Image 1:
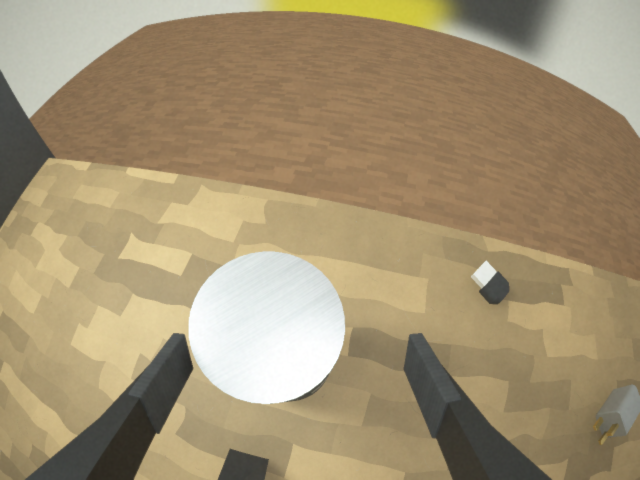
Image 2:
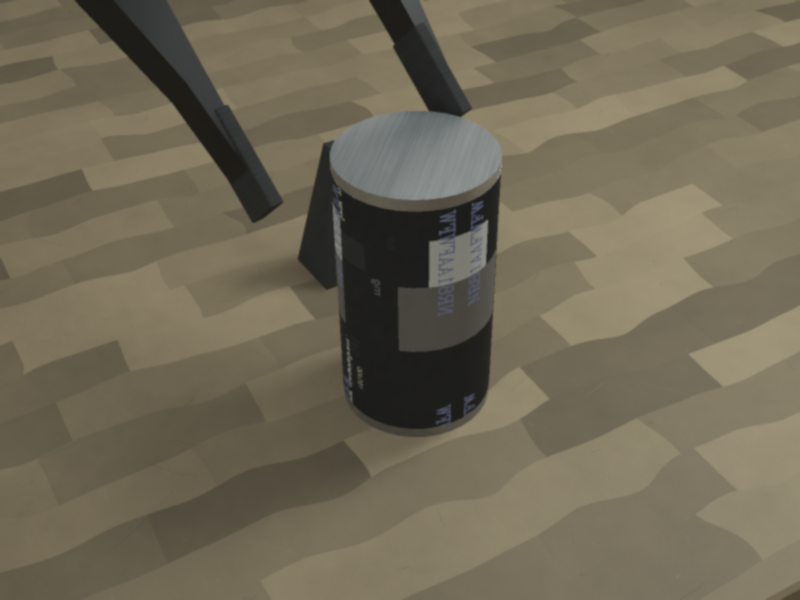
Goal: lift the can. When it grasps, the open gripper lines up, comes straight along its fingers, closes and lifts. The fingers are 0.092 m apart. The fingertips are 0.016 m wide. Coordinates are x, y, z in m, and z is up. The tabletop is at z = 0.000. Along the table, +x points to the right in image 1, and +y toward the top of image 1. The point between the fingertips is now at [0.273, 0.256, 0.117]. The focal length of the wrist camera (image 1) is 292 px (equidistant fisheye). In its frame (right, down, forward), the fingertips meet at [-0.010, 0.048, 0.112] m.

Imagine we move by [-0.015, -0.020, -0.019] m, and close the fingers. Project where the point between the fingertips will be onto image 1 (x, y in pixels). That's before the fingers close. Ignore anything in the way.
[265, 404]

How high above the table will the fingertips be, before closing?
0.098 m

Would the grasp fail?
Yes.

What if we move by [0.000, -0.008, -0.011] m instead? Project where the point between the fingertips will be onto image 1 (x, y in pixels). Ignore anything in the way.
[296, 377]

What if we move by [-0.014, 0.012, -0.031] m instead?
[272, 342]
